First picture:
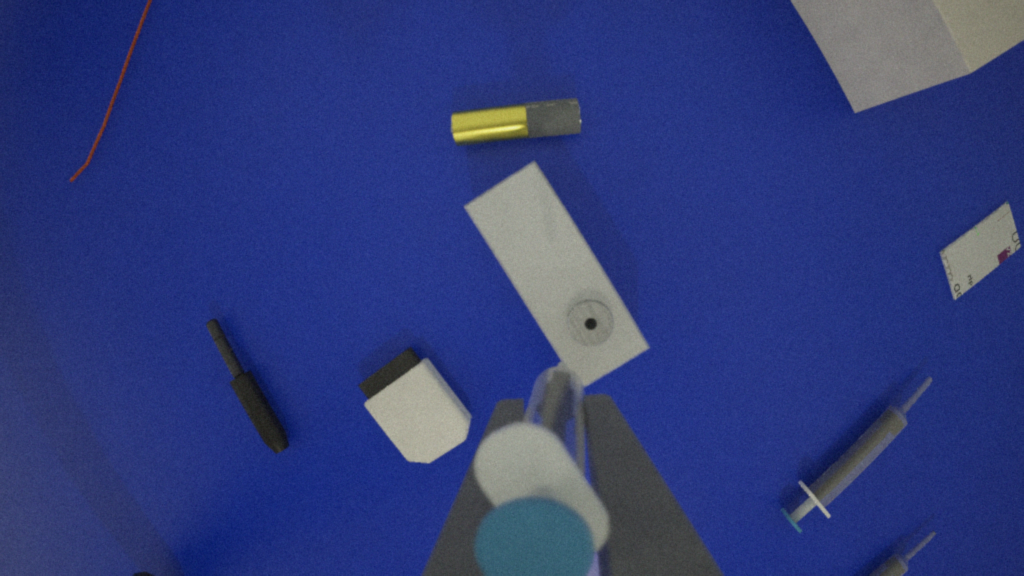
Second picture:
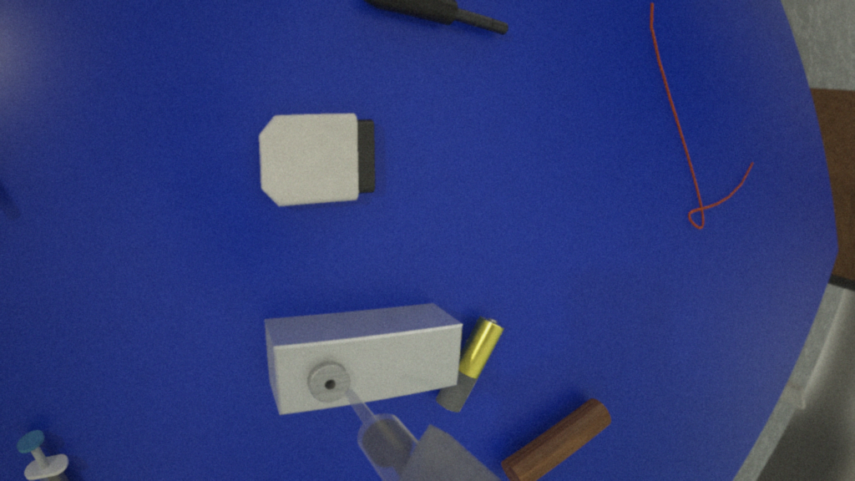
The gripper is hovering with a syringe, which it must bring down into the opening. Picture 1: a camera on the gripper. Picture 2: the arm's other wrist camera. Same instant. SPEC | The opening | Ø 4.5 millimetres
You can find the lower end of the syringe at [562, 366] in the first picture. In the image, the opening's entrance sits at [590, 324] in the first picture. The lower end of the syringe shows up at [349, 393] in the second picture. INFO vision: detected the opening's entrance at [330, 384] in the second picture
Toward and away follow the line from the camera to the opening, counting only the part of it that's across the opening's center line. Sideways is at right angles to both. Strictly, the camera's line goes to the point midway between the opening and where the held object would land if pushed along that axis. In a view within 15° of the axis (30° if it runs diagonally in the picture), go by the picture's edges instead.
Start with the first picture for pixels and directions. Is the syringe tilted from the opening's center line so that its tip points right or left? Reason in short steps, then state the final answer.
Tip at [562, 366]
50 mm back along its center line: [553, 425]
If it were straight, that would be at [566, 426]
The difference has a component of 12.3 px left
At about 4.69 px/mm, that's 12.3 / 4.69 = 2.6 mm
Its back end leans asin(2.6 / 50) = 3° that way, so its tip points right
Answer: Right
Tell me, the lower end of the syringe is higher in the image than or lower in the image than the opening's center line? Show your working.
Tip at [562, 366], opening at [590, 324]
Gap along the axis ≈ 29.5 mm
Pushed straight in, it lands at [560, 345]
Its miss has a component of 21.9 px toward the bottom of the picture
Scale that way ≈ 2.77 px/mm
Offset = 21.9 / 2.77 = 7.9 mm
Answer: Lower
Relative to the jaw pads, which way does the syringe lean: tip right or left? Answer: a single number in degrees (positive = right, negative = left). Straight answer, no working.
6
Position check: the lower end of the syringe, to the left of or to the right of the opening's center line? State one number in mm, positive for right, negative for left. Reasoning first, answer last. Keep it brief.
Tip at [562, 366], opening at [590, 324]
Gap along the axis ≈ 29.5 mm
Pushed straight in, it lands at [560, 345]
Its miss has a component of 29.7 px left
Scale that way ≈ 2.82 px/mm
Offset = 29.7 / 2.82 = 10.5 mm
Answer: -10.5
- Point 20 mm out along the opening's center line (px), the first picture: [595, 335]
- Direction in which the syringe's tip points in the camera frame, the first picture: [0.12, -0.12, 0.99]
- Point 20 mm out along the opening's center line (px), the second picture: [345, 411]
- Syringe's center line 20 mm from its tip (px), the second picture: [373, 425]
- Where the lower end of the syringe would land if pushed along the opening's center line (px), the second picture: [326, 354]
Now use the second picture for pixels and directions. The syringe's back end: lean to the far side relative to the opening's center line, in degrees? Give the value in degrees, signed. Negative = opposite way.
-2
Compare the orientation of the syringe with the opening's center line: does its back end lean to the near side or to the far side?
Near side
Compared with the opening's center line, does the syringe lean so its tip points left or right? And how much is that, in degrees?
3° left
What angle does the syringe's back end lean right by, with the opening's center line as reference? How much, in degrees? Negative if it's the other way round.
3
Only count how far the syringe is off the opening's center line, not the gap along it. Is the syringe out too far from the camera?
No
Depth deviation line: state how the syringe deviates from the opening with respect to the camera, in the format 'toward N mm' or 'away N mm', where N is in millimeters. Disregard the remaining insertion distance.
toward 12.4 mm
